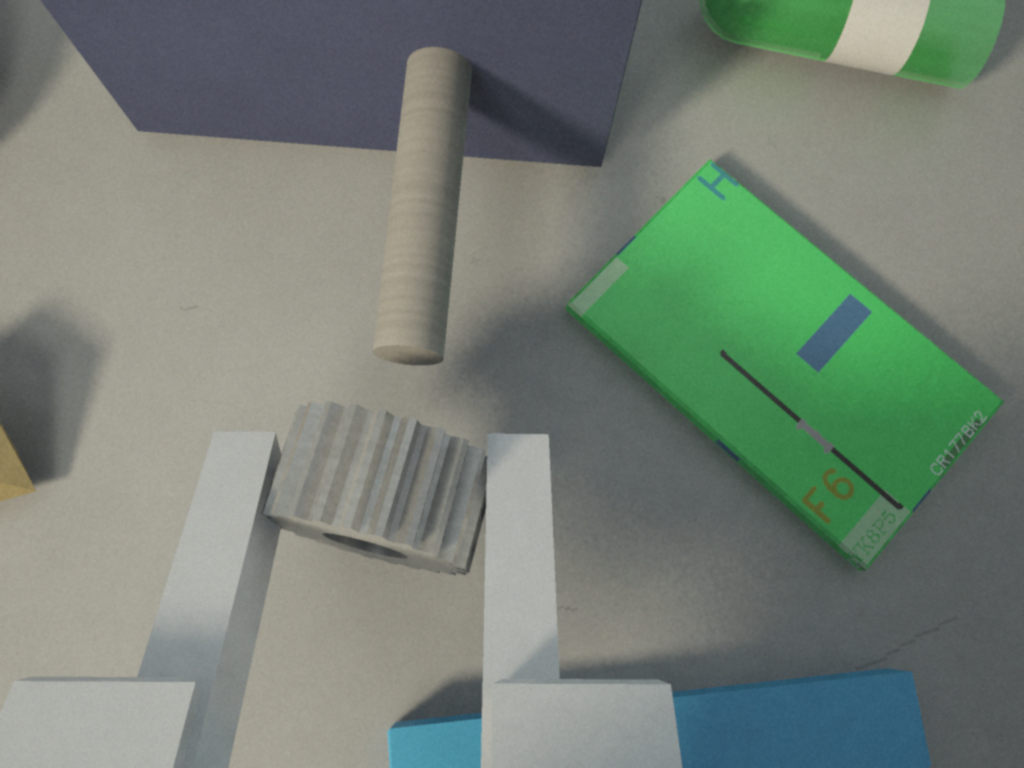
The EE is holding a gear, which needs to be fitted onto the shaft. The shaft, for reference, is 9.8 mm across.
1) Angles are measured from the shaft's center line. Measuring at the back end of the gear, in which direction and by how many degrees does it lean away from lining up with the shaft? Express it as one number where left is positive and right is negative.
+10°

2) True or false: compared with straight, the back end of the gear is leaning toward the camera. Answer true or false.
true

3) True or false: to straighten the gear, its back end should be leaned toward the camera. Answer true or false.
false

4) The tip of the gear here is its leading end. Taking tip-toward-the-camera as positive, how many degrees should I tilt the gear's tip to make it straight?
3 degrees

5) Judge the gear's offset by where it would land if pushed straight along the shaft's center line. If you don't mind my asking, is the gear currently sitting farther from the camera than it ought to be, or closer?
closer
